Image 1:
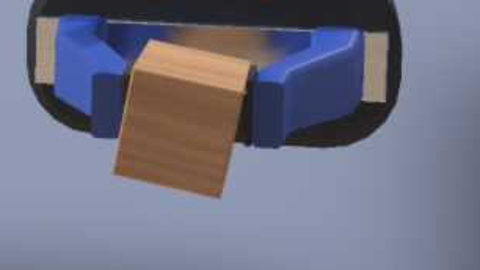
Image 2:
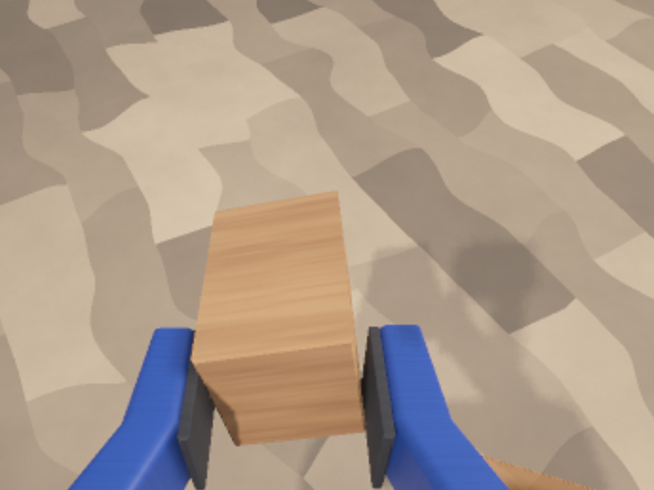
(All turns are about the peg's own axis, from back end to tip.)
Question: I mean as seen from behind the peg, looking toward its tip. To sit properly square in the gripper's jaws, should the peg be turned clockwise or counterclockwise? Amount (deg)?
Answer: Clockwise, 10°

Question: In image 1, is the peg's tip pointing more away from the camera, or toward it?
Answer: Toward
